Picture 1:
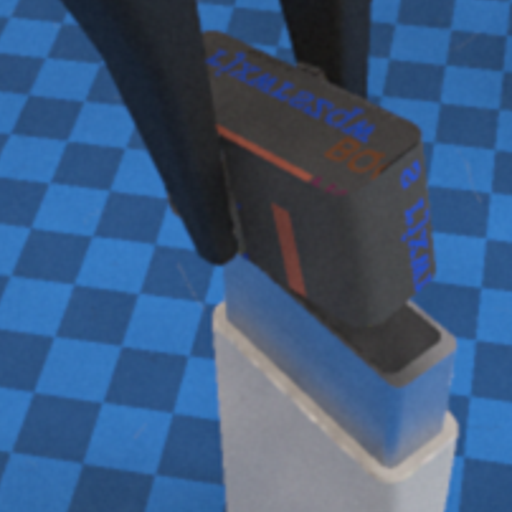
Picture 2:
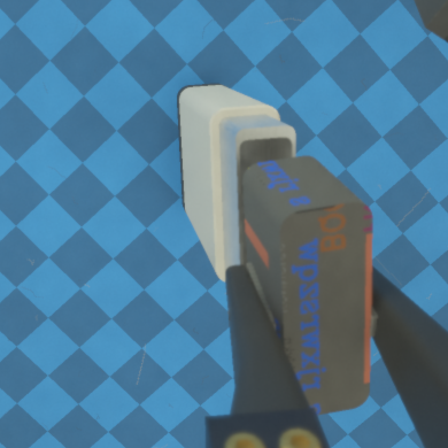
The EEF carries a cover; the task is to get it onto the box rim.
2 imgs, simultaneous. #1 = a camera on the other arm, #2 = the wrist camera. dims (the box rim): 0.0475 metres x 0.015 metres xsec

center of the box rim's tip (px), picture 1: [334, 284]
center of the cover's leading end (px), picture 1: [296, 236]
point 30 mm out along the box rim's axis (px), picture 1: [338, 161]
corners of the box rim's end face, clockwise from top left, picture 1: [215, 229], [278, 190], [462, 344], [397, 392]
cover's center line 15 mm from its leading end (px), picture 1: [282, 170]
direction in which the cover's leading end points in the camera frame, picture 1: [0.17, 0.71, 0.68]
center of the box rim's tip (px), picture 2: [267, 219]
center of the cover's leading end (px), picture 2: [284, 255]
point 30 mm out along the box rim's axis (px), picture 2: [300, 255]
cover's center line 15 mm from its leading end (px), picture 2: [305, 285]
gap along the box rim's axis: 7.8 mm
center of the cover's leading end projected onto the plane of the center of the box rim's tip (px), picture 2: [276, 246]
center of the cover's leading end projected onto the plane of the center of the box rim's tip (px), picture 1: [296, 266]
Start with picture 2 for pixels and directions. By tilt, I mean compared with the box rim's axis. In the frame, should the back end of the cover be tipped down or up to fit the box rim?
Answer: up
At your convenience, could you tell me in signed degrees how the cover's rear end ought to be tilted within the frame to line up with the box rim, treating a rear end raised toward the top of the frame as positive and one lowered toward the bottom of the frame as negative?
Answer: +9°
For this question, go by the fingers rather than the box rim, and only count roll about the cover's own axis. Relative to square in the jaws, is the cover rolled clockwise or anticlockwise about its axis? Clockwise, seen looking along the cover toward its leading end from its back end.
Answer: anticlockwise
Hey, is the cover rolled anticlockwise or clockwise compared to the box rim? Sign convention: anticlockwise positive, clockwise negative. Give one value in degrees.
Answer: 4
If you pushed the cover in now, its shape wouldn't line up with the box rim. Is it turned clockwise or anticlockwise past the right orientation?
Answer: It's turned anticlockwise past it.
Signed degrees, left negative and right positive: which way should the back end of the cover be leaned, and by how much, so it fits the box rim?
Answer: -4°
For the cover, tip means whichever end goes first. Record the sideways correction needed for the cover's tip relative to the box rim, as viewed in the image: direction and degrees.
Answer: Right, 4°
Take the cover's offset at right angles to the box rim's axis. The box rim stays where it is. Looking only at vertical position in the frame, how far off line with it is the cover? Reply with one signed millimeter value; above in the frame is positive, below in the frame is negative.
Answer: -7.3 mm
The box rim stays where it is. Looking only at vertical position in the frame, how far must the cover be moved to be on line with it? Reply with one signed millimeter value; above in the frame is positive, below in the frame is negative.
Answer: +7.3 mm
